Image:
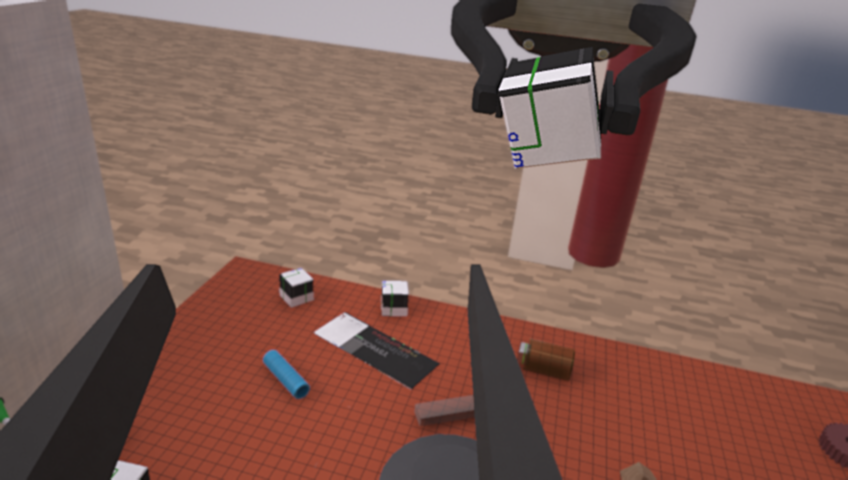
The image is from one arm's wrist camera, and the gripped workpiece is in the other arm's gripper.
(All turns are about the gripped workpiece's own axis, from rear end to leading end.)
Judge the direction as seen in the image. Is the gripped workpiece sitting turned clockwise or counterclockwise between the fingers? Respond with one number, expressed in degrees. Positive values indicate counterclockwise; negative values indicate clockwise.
+18

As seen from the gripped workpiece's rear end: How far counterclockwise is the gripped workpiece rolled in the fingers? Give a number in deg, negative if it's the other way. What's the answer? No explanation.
-18
